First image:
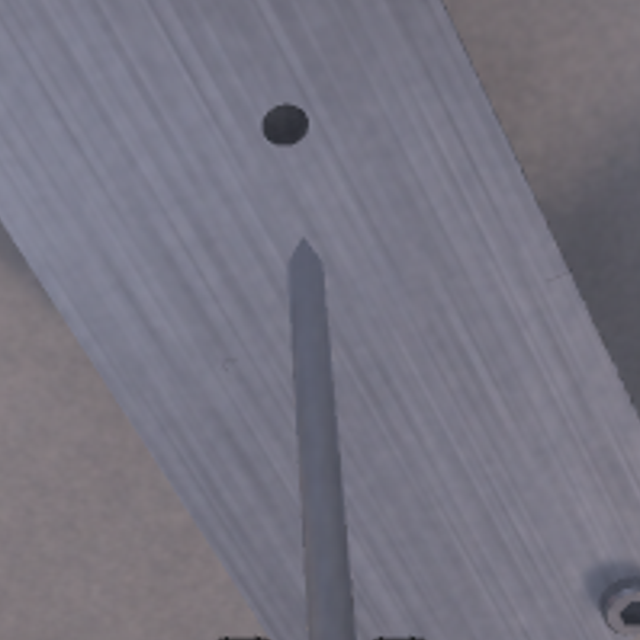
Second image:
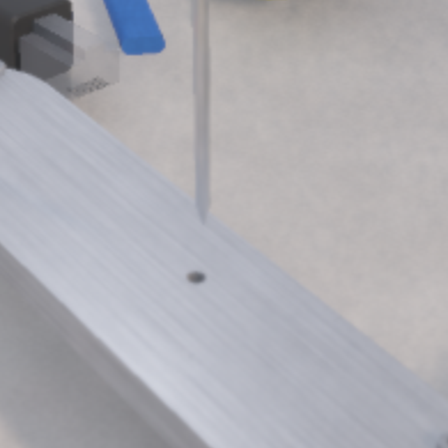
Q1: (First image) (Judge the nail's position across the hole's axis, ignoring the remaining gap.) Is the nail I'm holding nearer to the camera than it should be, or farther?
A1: It's farther than it should be.
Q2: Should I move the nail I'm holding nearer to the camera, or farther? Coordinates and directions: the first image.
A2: I should move it nearer.
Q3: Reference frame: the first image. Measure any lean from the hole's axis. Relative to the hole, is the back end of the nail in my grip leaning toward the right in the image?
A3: No
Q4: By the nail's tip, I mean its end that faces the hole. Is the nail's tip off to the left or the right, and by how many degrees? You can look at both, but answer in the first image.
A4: The right, 3°
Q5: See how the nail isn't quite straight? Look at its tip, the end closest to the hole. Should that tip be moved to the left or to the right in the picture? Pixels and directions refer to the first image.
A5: Left
